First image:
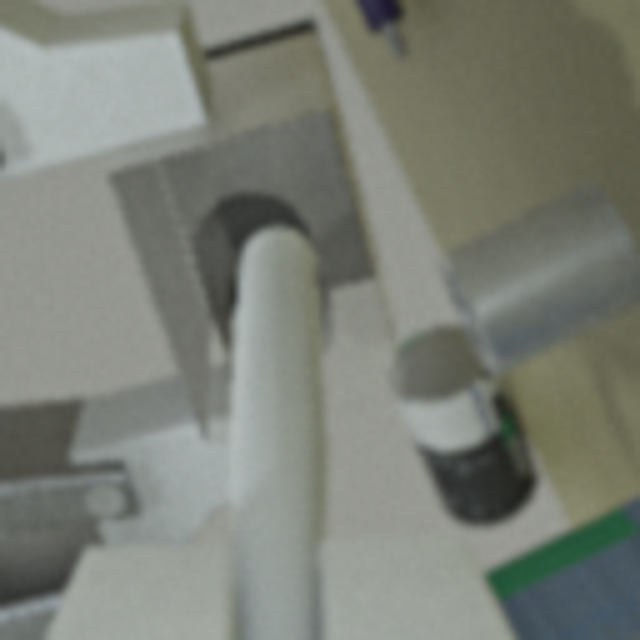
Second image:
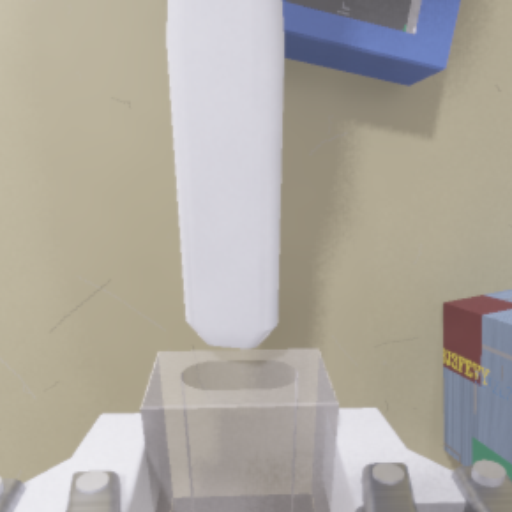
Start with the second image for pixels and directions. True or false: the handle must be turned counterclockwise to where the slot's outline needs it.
True
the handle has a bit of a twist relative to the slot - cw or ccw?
cw
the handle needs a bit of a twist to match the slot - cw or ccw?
ccw
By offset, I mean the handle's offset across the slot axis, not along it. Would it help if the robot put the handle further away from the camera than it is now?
No
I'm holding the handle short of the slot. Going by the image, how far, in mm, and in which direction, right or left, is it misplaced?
1.2 mm, left
